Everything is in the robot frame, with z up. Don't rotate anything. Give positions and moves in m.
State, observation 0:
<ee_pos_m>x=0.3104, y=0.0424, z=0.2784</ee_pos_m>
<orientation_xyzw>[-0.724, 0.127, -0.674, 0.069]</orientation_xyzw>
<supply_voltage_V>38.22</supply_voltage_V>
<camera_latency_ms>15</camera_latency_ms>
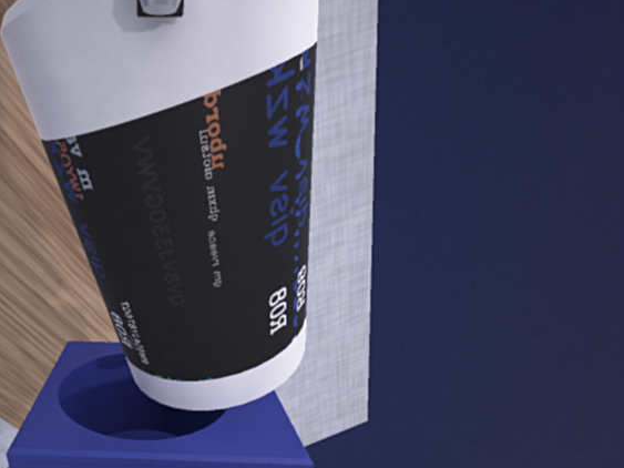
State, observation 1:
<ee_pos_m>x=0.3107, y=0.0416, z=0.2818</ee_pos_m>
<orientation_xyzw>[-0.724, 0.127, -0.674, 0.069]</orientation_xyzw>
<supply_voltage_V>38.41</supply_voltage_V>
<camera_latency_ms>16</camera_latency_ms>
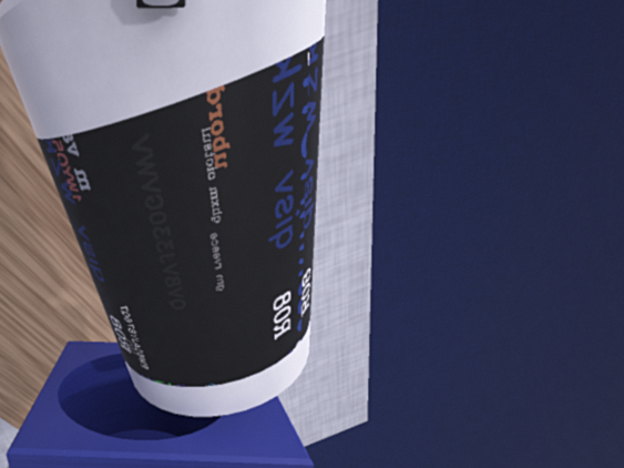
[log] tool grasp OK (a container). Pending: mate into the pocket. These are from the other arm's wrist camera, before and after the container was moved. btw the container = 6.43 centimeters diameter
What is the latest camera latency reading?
16 ms
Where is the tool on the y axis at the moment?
0.0416 m
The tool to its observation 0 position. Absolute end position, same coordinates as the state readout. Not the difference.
x=0.3104, y=0.0424, z=0.2784
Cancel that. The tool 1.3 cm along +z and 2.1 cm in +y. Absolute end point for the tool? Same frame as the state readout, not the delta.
x=0.3107, y=0.0626, z=0.2948
